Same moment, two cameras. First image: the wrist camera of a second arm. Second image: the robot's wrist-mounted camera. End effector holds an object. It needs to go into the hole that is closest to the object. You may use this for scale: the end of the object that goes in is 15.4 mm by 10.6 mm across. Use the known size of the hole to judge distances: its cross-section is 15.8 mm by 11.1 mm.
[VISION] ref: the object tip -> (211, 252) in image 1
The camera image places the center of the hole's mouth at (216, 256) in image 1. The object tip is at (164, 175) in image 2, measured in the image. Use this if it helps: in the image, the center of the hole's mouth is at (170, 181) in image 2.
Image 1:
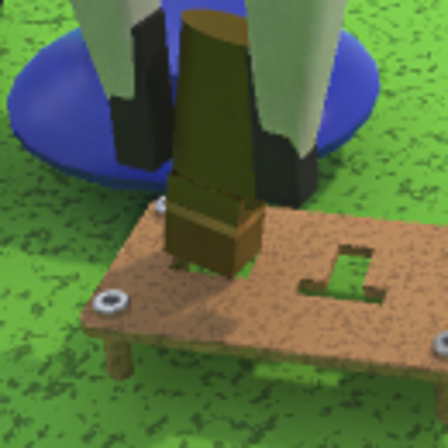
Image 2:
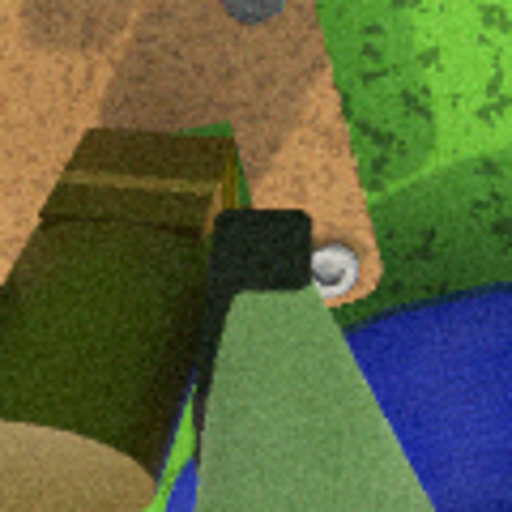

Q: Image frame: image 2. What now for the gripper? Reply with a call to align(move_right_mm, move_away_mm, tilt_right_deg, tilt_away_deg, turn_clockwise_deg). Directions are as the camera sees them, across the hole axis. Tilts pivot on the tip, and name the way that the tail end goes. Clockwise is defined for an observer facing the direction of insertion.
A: align(0.7, 1.8, 7, -5, -14)

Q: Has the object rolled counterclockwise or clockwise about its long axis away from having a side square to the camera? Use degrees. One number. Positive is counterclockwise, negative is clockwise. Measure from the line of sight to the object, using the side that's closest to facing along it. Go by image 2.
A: 23

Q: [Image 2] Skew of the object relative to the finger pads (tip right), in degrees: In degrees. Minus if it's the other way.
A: 8

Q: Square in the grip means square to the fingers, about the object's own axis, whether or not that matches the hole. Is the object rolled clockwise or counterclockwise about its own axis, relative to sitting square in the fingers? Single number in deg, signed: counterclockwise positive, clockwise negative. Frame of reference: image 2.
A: 0
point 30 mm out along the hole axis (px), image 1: (204, 123)
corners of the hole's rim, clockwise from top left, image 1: (186, 236), (263, 244), (247, 278), (167, 269)
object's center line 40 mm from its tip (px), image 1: (228, 70)
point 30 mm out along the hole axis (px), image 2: (141, 331)
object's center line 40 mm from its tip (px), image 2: (59, 410)
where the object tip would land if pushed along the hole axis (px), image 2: (165, 166)
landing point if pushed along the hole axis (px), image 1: (212, 262)
